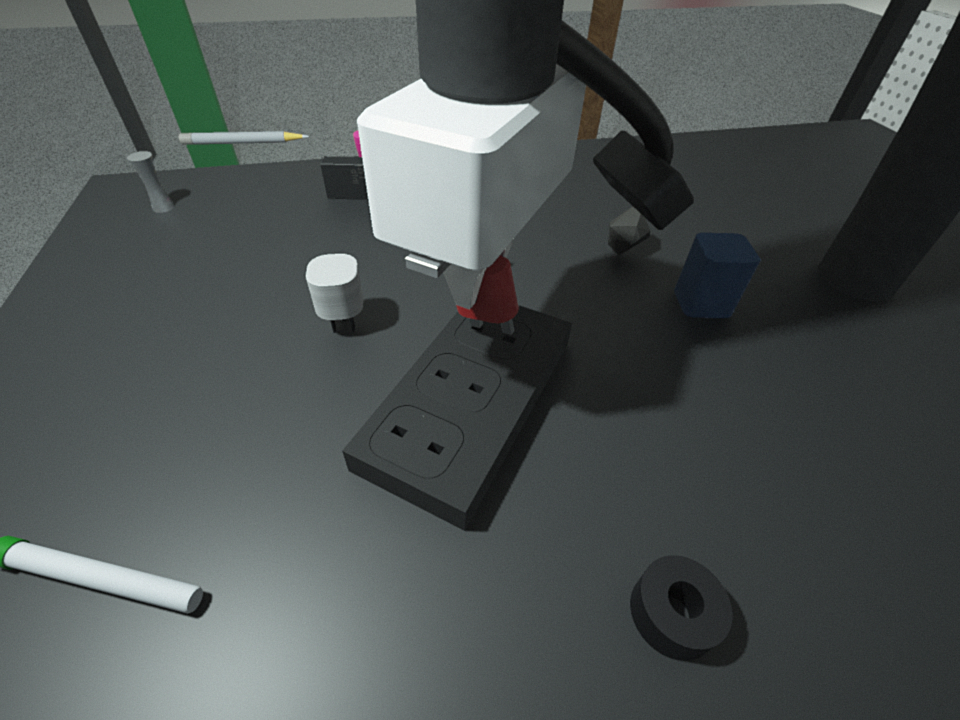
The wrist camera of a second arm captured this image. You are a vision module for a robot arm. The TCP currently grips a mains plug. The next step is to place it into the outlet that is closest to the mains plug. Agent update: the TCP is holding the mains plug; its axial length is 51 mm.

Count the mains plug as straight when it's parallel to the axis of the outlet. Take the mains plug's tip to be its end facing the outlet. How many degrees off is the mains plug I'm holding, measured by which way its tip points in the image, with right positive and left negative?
13°
